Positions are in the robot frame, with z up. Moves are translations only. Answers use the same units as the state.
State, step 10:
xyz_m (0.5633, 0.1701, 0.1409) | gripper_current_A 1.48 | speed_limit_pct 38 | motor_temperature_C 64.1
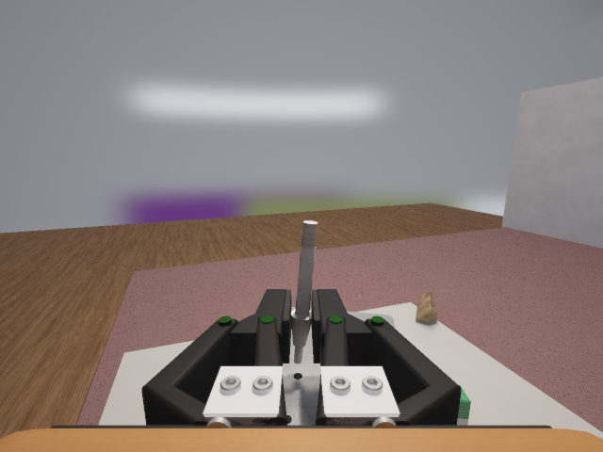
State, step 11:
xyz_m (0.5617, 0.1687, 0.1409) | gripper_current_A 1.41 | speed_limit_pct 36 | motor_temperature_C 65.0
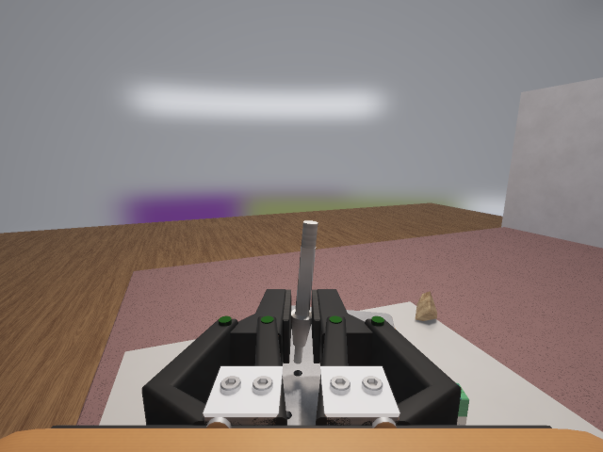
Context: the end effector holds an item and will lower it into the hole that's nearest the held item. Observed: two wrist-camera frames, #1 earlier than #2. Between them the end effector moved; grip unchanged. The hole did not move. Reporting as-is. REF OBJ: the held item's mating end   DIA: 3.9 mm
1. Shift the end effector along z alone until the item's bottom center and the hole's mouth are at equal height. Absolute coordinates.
(0.5617, 0.1687, 0.1318)
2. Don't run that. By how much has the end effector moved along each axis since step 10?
(-0.0016, -0.0014, 0.0000)
